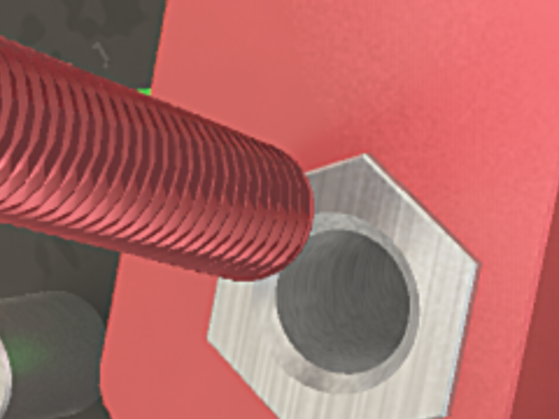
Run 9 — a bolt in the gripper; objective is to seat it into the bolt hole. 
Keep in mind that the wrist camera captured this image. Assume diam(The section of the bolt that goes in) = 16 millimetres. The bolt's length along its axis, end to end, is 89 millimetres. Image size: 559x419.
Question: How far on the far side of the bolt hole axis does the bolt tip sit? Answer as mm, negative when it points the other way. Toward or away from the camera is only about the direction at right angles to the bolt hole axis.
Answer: 3.7
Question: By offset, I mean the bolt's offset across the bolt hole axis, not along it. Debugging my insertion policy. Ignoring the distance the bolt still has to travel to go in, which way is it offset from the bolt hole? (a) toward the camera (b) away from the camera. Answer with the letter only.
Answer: b
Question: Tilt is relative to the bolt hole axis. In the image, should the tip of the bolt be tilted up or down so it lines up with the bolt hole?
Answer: up
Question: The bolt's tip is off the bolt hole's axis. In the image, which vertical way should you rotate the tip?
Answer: Up
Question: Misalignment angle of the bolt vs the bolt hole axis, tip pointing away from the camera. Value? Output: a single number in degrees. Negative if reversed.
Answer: 3.2
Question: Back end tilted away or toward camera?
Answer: toward
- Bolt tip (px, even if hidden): [252, 212]
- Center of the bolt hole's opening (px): [333, 303]
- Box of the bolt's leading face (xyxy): [193, 148, 312, 277]
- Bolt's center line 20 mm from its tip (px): [166, 184]
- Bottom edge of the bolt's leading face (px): [259, 276]
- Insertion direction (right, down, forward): [0.58, 0.00, 0.81]
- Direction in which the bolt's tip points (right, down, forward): [0.56, 0.20, 0.80]
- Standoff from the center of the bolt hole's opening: 8.1 mm
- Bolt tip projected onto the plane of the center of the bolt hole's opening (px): [284, 208]
